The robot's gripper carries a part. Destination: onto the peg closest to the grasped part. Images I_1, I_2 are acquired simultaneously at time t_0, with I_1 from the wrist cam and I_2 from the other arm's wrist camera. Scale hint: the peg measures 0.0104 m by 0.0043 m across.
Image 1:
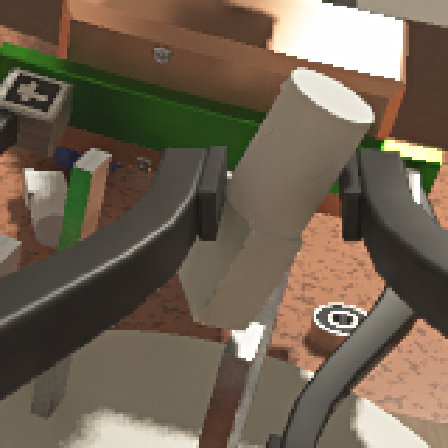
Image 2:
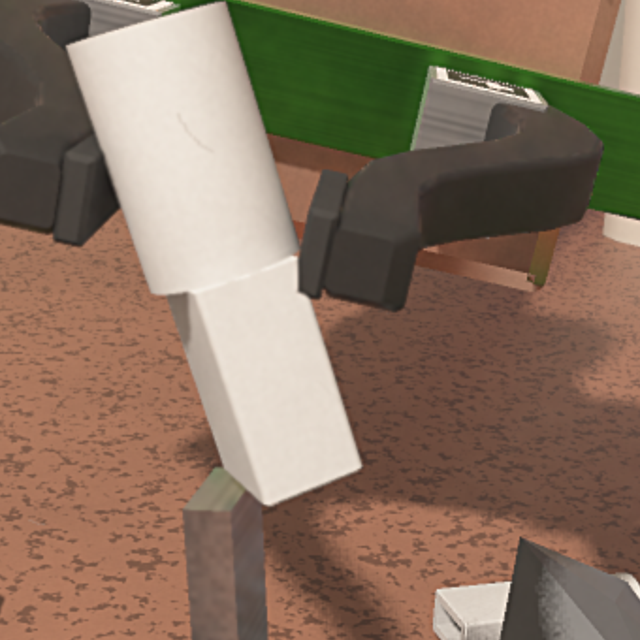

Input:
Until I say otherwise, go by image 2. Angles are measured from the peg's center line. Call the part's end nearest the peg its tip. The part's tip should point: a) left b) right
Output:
a
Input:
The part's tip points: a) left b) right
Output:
b
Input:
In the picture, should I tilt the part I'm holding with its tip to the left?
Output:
Yes
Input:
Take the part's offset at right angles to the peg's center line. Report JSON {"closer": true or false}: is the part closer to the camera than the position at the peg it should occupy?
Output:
{"closer": true}
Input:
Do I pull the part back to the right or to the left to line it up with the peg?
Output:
left
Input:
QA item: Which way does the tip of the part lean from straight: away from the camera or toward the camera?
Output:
The tip leans 3° toward the camera.
